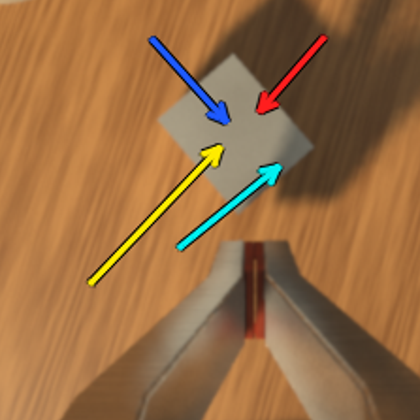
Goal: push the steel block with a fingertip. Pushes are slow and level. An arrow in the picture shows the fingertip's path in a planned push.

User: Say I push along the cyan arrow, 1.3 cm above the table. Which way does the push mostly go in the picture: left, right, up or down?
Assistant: right

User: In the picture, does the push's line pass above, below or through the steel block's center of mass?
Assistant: Below it

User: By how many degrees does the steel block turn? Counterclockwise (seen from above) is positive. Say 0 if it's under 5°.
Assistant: 52
